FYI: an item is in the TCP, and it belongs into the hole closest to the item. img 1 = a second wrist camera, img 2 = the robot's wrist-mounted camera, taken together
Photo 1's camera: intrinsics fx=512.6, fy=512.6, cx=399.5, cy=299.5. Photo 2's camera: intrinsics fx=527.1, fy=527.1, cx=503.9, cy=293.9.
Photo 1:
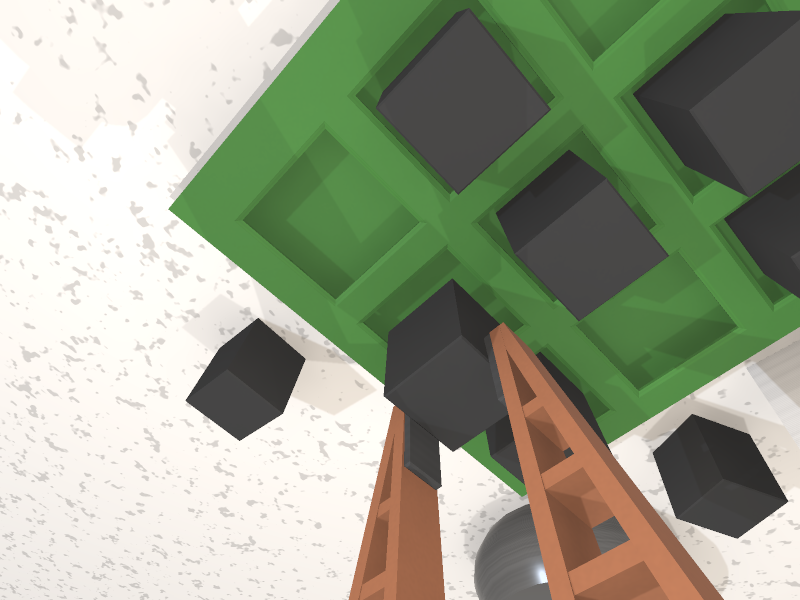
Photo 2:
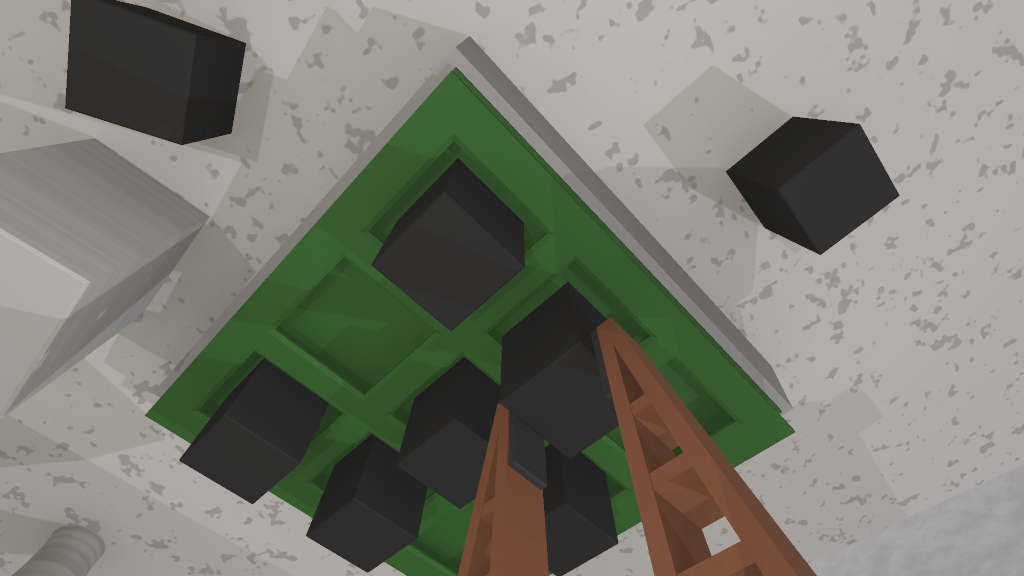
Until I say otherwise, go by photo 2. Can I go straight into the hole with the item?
Yes. It's lined up and straight, so push it straight in.
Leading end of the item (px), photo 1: (449, 332)
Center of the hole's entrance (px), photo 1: (443, 325)
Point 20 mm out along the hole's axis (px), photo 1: (448, 373)
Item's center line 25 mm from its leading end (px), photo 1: (456, 396)
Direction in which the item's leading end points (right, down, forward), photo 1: [0.02, -0.47, 0.88]
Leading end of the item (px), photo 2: (564, 336)
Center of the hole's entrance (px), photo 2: (568, 336)
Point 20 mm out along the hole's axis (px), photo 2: (576, 387)
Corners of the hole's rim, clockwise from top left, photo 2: (487, 335), (574, 261), (651, 337), (564, 400)
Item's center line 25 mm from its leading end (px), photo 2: (574, 403)
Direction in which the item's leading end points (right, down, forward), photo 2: [0.02, -0.47, 0.88]
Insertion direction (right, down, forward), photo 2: [0.02, -0.47, 0.88]
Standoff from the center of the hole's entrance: 1.5 mm
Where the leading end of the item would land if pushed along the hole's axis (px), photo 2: (563, 332)
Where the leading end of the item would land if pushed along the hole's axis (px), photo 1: (448, 329)
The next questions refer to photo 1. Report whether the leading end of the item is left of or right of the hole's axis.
Right
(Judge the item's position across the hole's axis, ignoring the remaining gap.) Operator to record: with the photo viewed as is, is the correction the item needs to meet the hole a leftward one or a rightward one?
Leftward
